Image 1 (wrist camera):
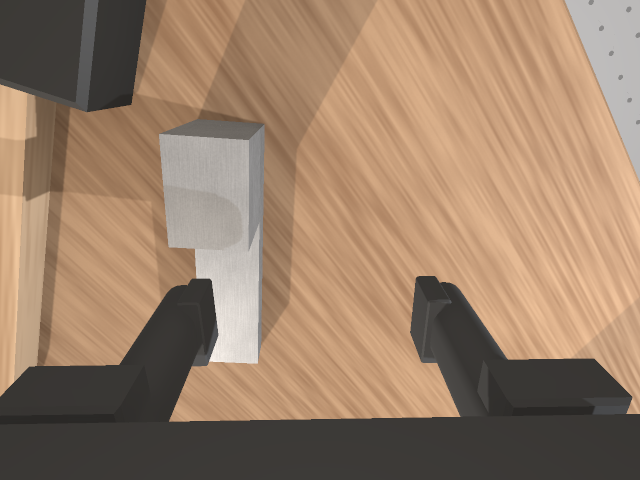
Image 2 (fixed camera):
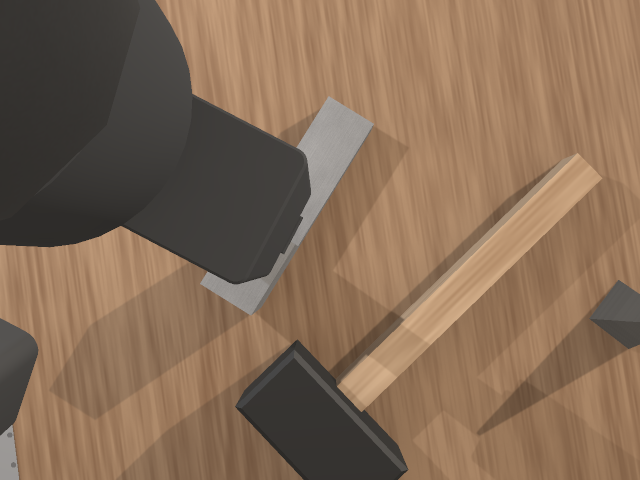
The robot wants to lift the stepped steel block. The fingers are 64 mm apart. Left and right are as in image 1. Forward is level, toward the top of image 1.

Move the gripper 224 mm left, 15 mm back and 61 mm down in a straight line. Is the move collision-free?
Yes
